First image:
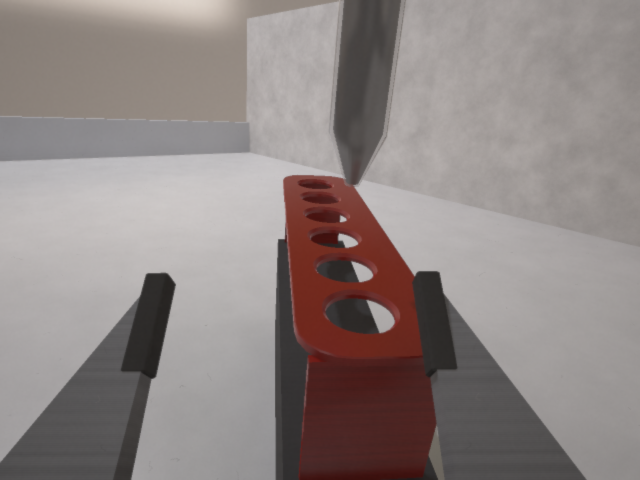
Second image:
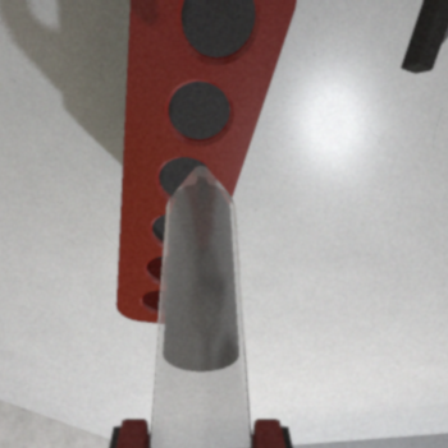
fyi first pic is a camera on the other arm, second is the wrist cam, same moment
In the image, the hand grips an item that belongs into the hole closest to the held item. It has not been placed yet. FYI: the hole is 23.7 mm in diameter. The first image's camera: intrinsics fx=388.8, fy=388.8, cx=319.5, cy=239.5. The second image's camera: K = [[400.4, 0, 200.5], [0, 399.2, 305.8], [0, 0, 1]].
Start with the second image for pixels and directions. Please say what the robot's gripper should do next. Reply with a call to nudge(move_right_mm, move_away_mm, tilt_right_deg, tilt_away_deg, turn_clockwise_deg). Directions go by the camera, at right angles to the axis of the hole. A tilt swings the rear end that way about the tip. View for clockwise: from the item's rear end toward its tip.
nudge(-0.8, -0.3, 0, 0, 0)
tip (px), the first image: (352, 185)
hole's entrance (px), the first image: (345, 266)
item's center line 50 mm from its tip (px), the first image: (368, 35)
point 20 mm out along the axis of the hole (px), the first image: (350, 221)
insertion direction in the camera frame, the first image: [-0.07, 0.92, 0.40]
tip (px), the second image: (201, 172)
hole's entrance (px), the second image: (199, 115)
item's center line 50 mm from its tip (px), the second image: (201, 294)
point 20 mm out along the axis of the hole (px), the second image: (199, 146)
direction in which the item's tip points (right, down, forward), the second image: [0.00, -0.82, 0.57]
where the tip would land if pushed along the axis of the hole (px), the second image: (201, 116)
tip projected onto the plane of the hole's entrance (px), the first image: (343, 266)
